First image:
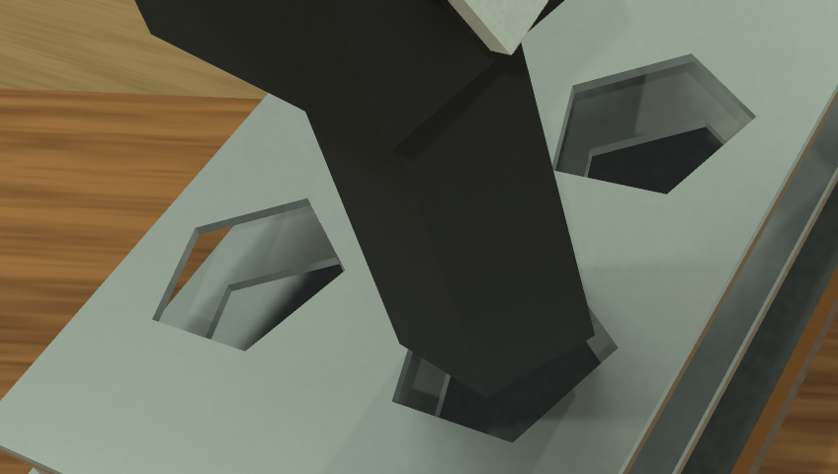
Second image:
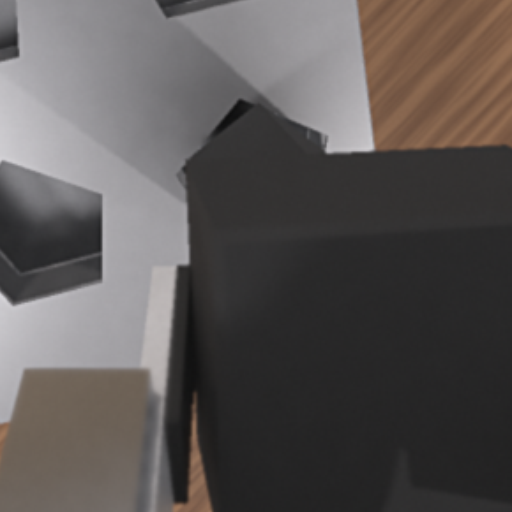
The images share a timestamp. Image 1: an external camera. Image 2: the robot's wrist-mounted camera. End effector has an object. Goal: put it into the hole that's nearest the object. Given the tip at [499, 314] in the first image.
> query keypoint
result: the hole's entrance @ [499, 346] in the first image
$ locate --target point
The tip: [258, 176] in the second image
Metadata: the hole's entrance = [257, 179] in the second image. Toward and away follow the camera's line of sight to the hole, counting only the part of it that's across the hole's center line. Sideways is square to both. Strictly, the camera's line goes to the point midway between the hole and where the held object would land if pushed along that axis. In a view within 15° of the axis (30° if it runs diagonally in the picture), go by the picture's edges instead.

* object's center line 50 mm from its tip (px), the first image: [415, 55]
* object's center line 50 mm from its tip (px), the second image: [320, 269]

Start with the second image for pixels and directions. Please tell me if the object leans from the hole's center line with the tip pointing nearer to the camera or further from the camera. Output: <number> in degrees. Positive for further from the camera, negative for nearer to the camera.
1

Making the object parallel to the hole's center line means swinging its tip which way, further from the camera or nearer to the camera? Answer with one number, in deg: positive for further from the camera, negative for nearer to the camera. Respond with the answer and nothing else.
-1

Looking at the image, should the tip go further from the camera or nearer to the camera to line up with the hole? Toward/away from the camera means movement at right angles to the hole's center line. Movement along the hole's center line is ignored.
further

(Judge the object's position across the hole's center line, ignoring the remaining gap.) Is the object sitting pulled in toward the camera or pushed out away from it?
Pulled in toward the camera, 2.3 mm.
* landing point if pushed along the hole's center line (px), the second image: [254, 169]
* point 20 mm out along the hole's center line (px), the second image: [274, 211]
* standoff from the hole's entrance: 4.7 mm
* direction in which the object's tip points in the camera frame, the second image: [-0.19, -0.49, 0.85]

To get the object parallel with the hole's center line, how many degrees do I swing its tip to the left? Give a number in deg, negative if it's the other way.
-2

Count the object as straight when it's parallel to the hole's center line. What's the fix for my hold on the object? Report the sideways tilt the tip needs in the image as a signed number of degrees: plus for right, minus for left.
2°
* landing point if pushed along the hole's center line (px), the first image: [506, 334]

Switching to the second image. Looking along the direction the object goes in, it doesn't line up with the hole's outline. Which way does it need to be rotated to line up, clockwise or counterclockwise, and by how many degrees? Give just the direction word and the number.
counterclockwise 13

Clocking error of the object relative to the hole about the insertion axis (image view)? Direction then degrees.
CW 13 deg
